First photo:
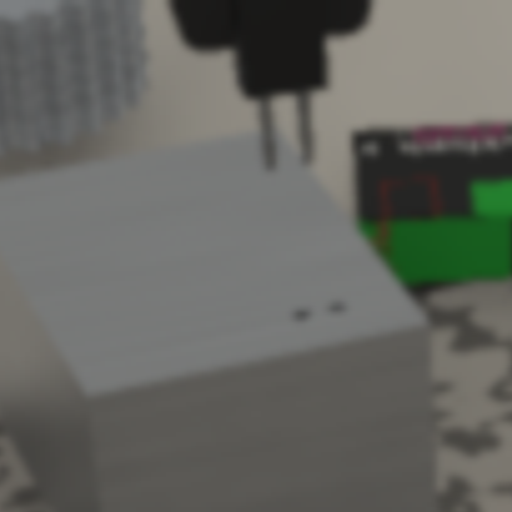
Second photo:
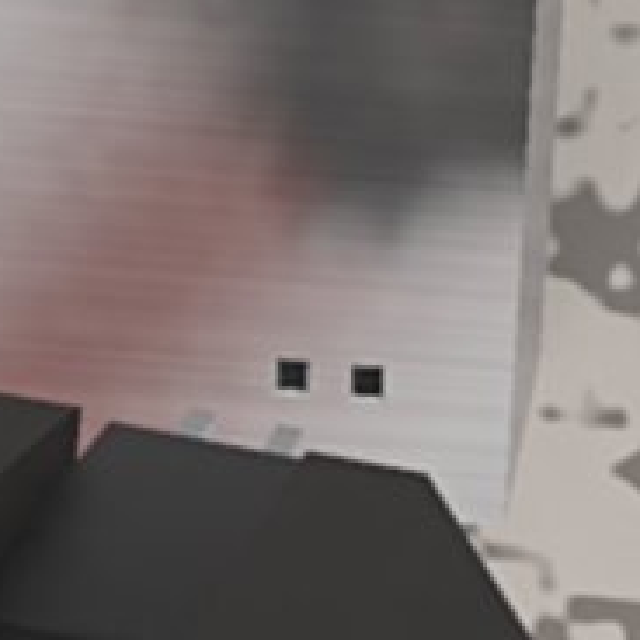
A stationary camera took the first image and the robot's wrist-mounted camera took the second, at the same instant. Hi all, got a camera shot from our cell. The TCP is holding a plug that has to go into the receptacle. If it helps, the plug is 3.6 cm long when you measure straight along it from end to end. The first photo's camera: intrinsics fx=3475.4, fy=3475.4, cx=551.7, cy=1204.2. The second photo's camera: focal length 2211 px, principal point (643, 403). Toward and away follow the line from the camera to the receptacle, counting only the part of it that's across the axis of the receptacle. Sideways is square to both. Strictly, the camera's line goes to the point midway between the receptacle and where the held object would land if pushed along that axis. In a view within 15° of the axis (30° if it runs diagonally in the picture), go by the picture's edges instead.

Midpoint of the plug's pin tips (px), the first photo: (289, 164)

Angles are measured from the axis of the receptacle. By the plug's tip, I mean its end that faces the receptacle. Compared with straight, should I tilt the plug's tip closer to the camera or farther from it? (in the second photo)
Closer to the camera.

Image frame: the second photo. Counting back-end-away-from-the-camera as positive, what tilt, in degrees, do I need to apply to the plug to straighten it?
2 degrees

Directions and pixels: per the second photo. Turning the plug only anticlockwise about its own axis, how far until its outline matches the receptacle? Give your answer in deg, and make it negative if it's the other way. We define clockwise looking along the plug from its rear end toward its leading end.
7

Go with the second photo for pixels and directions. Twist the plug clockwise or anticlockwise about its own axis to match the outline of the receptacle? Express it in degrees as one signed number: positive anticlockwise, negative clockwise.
7
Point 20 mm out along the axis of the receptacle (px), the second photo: (273, 492)
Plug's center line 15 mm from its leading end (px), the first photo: (280, 53)
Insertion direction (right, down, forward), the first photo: [0.01, 0.73, 0.68]
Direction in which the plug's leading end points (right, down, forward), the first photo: [0.03, 0.76, 0.65]
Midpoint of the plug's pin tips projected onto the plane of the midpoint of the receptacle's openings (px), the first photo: (298, 300)
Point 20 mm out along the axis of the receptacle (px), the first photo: (310, 170)

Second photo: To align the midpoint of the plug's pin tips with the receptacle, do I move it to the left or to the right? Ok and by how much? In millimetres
3.1 mm right
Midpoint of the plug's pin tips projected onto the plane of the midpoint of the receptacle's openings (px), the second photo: (303, 328)

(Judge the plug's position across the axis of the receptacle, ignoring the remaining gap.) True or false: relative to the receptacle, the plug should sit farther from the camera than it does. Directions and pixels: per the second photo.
True
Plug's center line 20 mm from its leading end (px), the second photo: (166, 556)
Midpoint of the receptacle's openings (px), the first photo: (319, 309)
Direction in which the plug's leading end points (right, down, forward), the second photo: [0.02, -0.30, 0.95]
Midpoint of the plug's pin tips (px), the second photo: (245, 430)
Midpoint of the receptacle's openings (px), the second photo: (328, 380)
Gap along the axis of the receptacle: 19.6 mm
